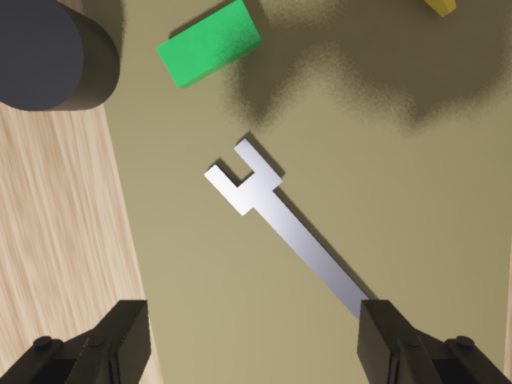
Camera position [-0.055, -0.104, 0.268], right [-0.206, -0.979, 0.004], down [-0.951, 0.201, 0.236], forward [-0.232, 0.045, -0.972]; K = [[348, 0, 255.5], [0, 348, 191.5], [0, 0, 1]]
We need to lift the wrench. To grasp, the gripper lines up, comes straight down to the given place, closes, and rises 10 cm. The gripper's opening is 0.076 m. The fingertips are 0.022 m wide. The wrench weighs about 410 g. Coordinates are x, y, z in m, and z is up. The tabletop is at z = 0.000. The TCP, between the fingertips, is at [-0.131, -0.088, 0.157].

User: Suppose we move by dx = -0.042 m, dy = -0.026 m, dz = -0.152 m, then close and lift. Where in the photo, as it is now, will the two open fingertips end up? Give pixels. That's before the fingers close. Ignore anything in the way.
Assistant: [249, 250] and [342, 250]

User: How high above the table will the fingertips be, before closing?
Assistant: 0.005 m

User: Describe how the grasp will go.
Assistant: It's held firmly, and lifts cleanly.
